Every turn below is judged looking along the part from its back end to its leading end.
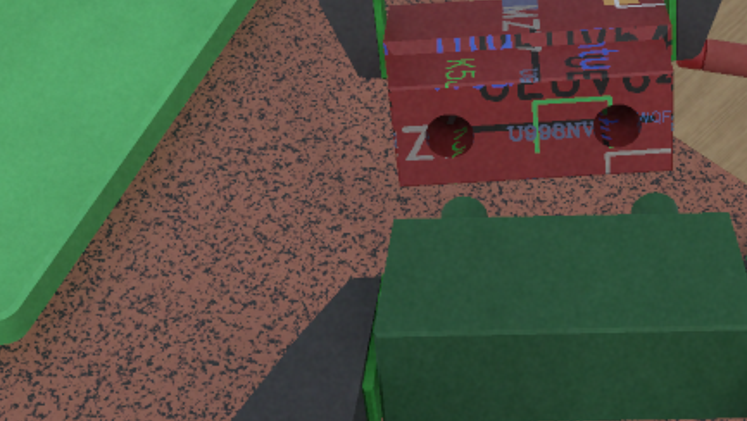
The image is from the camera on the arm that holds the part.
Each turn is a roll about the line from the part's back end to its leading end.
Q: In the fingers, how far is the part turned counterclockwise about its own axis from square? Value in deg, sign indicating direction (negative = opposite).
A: -2
